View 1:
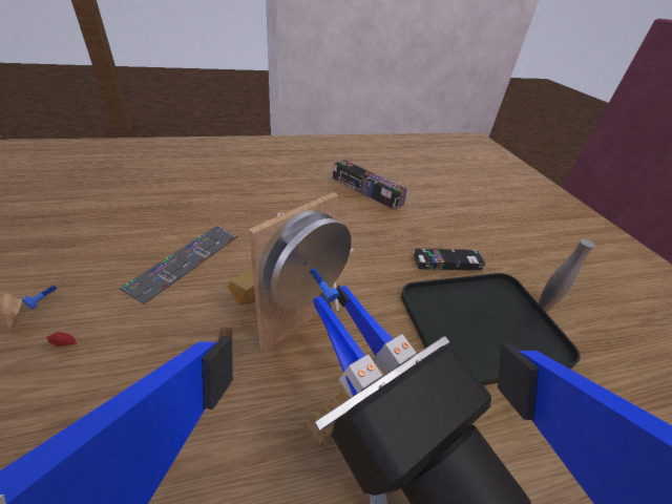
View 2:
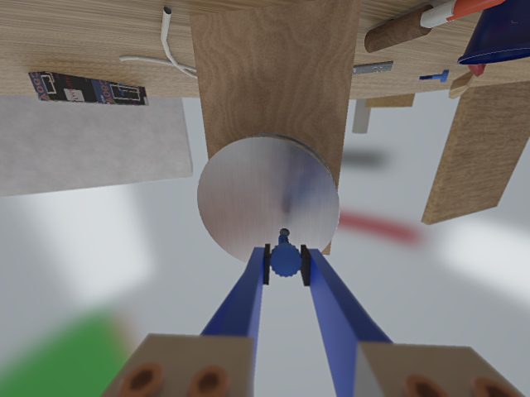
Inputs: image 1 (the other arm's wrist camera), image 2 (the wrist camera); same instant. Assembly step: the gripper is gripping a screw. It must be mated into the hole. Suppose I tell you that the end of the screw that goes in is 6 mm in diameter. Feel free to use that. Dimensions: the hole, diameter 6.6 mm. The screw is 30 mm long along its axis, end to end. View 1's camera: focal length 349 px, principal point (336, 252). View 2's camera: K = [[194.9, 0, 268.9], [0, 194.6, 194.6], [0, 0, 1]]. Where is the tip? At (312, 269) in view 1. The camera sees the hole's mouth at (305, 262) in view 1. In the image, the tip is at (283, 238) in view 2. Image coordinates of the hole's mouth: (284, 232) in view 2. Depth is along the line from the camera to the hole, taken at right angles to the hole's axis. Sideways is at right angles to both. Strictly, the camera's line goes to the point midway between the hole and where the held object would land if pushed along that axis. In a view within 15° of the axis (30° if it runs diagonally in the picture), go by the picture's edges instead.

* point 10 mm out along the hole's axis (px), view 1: (313, 268)
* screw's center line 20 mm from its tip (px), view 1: (325, 288)
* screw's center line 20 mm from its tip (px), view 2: (284, 252)
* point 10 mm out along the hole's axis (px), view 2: (282, 241)
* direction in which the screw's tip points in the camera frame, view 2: [0.03, -0.12, 0.99]
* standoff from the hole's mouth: 9.0 mm
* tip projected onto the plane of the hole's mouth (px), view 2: (285, 230)
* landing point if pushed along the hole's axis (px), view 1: (305, 264)
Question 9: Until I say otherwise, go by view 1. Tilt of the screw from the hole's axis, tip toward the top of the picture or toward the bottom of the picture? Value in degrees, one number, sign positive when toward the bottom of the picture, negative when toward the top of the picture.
-17
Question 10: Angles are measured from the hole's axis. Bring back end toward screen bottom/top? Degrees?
Toward screen top, 17°
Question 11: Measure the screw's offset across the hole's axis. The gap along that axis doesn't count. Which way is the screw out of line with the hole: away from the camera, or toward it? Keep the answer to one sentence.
It is out of line away from the camera.
